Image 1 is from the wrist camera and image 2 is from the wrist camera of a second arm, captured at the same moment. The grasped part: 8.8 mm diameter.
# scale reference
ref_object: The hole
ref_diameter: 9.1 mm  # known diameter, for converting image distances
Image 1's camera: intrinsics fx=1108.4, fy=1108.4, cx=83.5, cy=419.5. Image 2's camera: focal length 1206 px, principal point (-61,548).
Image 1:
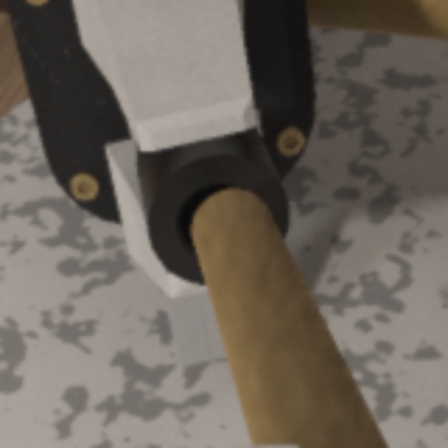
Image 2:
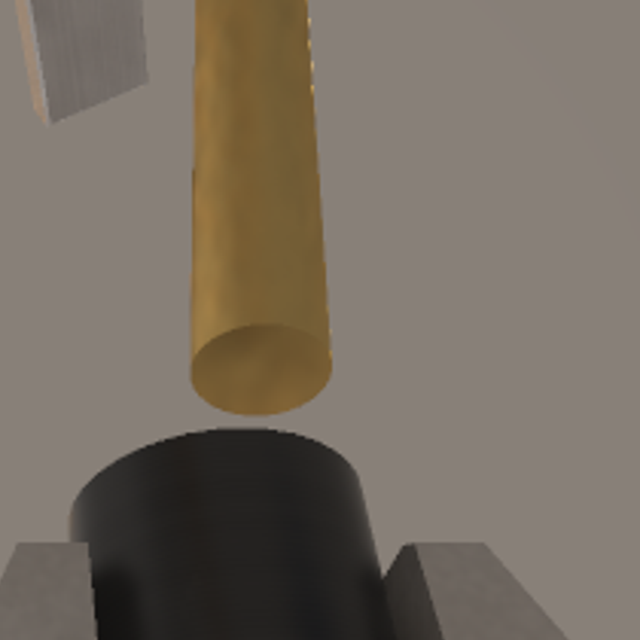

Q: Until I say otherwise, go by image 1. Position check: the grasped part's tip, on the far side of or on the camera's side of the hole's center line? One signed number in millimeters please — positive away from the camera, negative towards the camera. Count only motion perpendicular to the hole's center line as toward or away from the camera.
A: -4.1
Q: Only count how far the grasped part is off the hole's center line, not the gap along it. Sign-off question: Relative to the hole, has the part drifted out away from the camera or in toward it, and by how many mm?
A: In toward the camera, 4.1 mm
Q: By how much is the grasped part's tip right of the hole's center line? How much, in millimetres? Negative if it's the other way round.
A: 1.2
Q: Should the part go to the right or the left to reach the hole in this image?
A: The left
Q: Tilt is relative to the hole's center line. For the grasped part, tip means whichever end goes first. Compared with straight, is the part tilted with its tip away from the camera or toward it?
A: It's tilted with its tip away from the camera.
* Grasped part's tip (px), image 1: (231,228)
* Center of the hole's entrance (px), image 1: (218,222)
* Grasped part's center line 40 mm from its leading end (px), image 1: (295,390)
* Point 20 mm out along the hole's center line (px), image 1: (243,303)
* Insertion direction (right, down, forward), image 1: [-0.03, -0.57, 0.82]
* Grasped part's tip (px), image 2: (260,372)
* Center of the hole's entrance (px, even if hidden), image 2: (212,517)
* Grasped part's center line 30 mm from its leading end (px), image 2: (252,77)
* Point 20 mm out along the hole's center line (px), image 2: (176,275)
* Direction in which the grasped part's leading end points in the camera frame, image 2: [-0.12, 0.84, -0.53]
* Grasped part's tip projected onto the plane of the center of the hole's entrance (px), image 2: (286,510)
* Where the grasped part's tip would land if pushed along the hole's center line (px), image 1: (219,189)
